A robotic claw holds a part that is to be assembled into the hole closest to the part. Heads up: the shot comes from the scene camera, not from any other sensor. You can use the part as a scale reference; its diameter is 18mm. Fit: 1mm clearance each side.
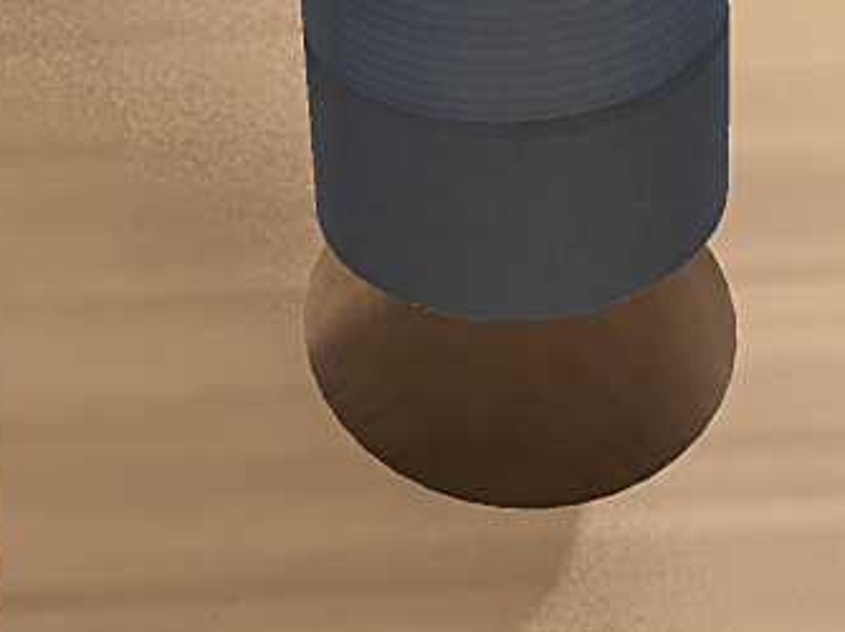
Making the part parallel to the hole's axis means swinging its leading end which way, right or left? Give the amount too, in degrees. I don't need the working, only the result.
left, 8°
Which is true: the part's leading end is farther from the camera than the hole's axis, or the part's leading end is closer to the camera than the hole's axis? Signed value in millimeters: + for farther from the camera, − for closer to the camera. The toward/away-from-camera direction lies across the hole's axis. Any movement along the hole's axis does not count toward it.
-1.6
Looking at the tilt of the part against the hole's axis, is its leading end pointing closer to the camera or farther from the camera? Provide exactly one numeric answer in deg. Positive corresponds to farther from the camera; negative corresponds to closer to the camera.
-17
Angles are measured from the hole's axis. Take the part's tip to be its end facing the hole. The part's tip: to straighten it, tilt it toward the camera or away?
Away, by 17°.
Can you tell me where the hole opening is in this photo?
(520, 325)
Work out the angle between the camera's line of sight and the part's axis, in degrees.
54°
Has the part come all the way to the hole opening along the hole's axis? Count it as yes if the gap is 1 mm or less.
no
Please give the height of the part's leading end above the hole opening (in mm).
11.0 mm
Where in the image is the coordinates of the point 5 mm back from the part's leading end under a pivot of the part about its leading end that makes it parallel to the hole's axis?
(531, 140)
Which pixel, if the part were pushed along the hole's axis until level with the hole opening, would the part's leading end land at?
(500, 351)
